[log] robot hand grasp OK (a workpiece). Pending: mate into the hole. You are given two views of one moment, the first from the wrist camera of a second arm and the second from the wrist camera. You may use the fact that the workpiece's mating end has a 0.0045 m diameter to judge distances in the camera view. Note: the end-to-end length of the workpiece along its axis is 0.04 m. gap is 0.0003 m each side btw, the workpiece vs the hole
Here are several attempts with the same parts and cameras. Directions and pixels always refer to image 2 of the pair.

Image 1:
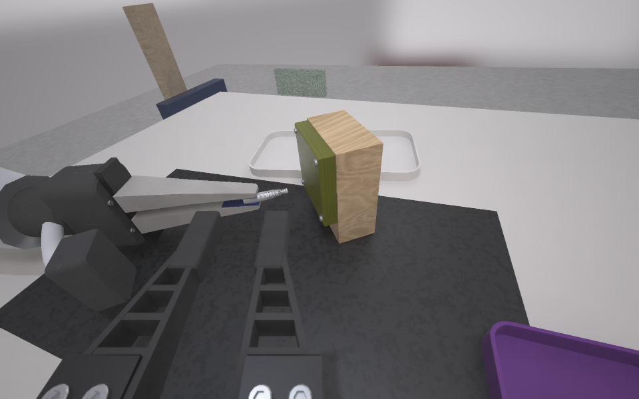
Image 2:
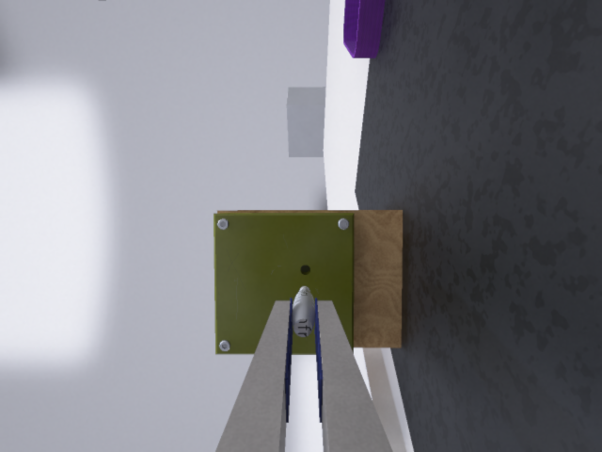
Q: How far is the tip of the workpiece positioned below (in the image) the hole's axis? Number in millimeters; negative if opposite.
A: 5.2
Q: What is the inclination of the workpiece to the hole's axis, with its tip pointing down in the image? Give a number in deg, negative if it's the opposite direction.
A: -1
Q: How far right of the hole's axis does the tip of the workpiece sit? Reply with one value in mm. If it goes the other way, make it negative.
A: -0.3

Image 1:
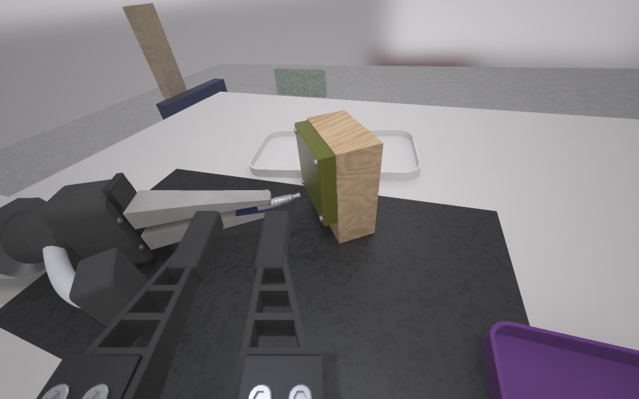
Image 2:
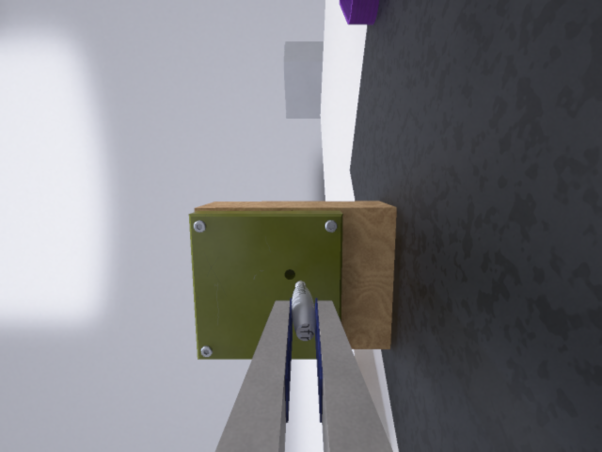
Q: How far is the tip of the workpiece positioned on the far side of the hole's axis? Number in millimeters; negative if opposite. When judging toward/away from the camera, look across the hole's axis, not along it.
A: 0.7
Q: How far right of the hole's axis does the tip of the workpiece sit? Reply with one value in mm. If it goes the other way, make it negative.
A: 5.2

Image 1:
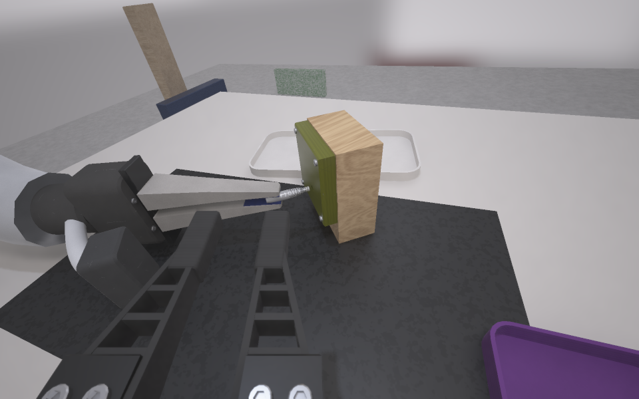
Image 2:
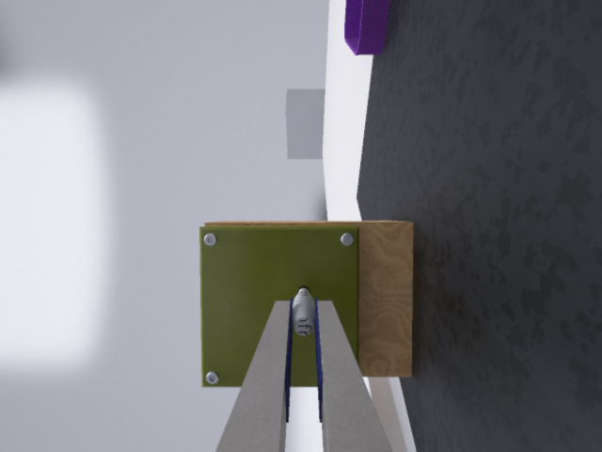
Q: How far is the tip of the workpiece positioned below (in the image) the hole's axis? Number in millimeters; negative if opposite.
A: 0.1
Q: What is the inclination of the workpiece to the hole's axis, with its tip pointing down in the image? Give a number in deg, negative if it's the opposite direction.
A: 0
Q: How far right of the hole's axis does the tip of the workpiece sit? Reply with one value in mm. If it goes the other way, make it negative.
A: -0.1

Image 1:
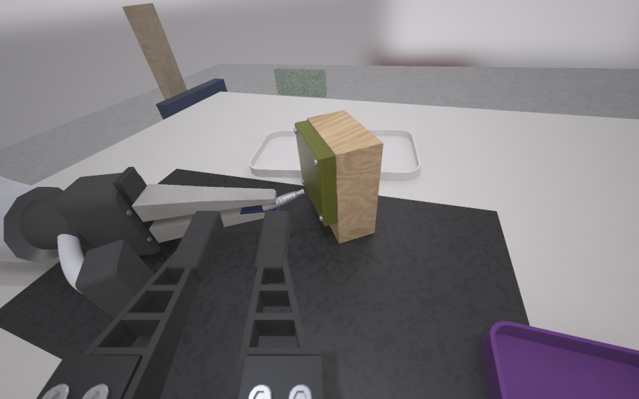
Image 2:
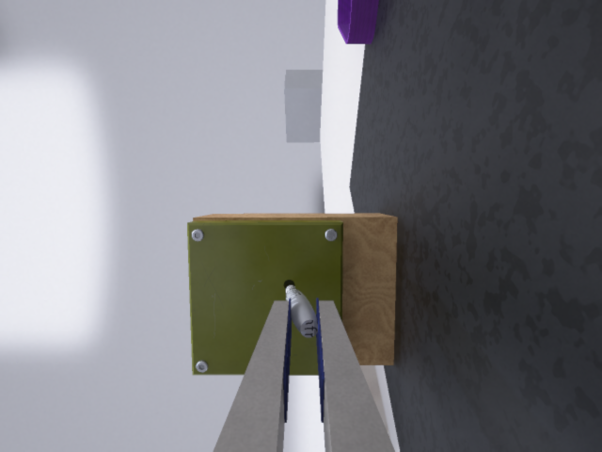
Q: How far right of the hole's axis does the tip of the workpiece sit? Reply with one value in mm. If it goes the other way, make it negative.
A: 1.1

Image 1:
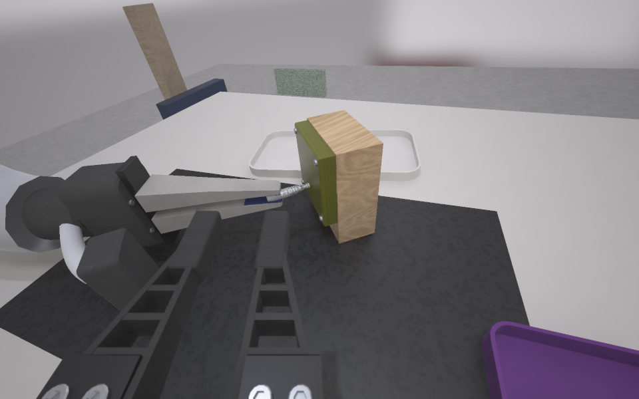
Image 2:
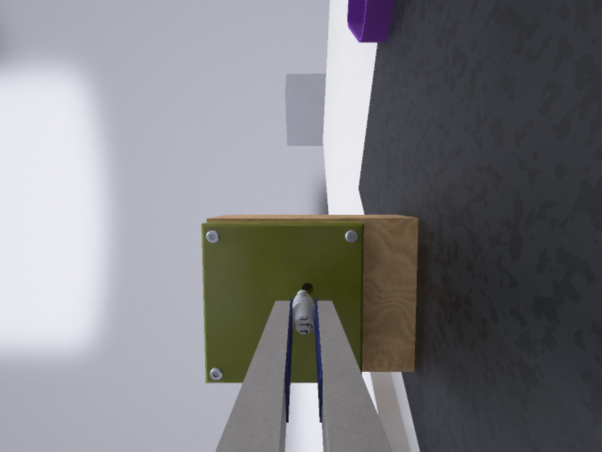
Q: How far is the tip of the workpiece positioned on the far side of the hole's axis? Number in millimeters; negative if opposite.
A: 2.2
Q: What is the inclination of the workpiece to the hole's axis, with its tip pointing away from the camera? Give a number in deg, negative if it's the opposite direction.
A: 4
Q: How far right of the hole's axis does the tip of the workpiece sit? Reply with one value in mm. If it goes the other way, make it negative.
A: -2.2
